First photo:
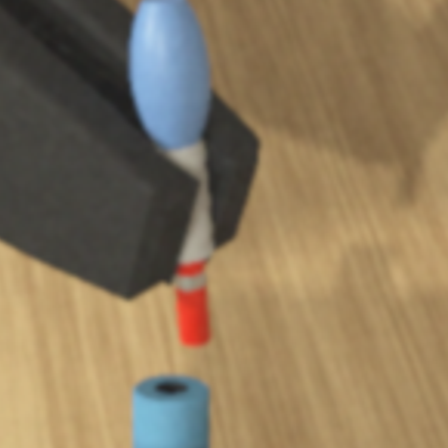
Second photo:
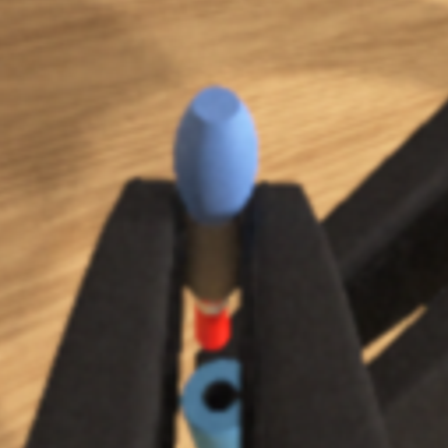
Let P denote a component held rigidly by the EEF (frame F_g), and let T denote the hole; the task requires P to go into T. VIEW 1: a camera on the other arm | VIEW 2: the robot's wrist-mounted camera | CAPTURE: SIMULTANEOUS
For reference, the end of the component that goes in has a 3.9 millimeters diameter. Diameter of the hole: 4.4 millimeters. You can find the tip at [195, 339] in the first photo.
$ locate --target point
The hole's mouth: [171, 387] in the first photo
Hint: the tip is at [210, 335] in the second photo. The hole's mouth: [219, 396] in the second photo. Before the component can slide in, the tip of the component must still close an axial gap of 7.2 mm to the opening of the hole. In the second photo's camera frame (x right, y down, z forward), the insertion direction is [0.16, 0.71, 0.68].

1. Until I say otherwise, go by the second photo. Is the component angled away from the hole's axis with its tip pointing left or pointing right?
left
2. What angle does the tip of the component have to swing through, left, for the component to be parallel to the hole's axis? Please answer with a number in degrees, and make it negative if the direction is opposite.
-10.1
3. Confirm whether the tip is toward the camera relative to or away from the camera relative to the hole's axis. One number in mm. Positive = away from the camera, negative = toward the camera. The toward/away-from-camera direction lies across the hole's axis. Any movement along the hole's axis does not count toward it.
+4
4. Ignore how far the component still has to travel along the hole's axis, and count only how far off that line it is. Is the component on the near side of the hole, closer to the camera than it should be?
No
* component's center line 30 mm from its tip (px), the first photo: [173, 100]
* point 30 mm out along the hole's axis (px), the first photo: [171, 149]
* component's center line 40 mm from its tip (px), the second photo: [216, 113]
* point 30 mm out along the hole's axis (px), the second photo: [174, 256]
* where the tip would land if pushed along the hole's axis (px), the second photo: [220, 366]
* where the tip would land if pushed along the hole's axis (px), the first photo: [195, 395]
